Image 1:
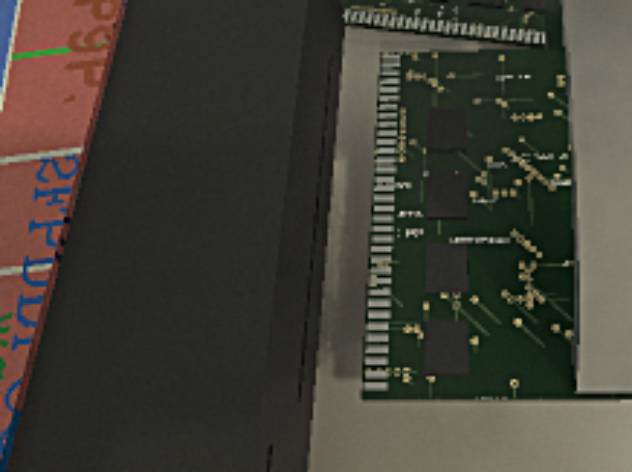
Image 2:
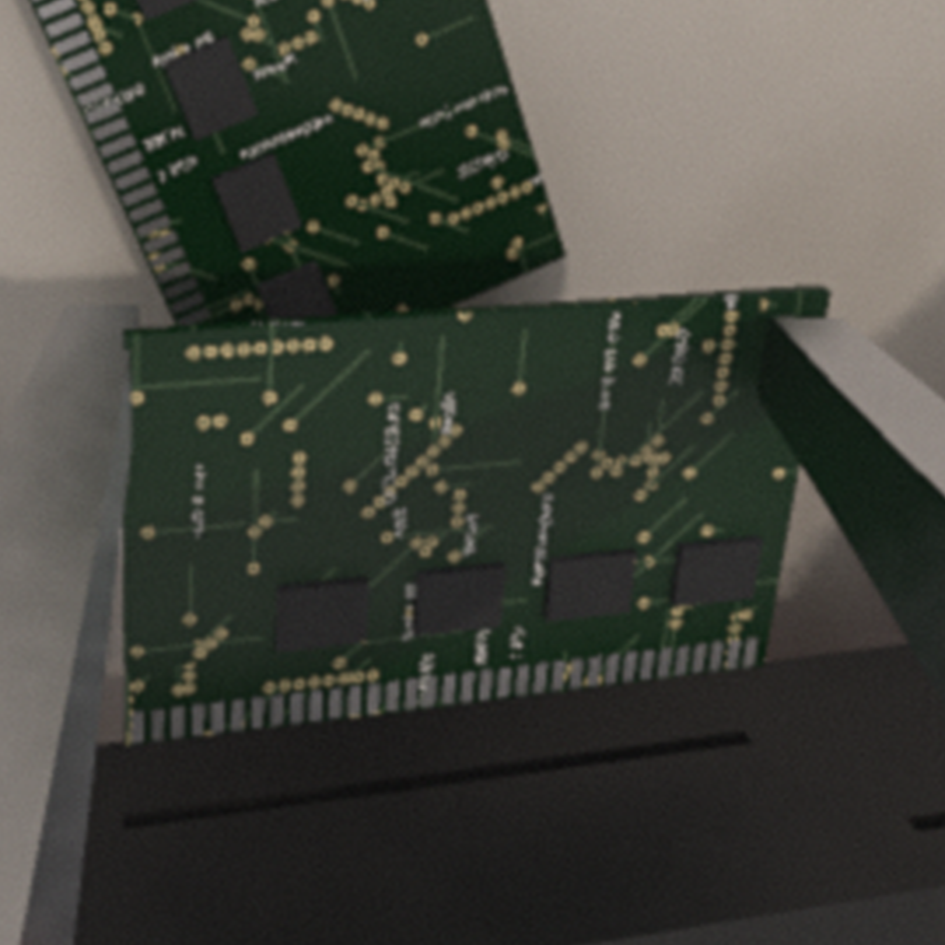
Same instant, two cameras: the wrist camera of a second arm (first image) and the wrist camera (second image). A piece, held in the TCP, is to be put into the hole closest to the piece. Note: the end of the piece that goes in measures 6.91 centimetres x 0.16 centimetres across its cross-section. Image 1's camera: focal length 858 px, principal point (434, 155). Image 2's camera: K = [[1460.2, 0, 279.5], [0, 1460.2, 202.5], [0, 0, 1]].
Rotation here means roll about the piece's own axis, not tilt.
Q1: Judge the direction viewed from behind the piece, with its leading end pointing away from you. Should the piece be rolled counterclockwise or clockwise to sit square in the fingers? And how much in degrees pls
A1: 10.9° clockwise
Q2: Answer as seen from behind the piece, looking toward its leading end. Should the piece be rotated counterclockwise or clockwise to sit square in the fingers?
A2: Clockwise
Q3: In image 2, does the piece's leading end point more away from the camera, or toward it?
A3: Away
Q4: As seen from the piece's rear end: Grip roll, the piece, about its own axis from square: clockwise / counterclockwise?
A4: Counterclockwise
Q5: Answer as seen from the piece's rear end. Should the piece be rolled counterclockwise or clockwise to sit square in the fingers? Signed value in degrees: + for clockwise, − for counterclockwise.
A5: 10.9
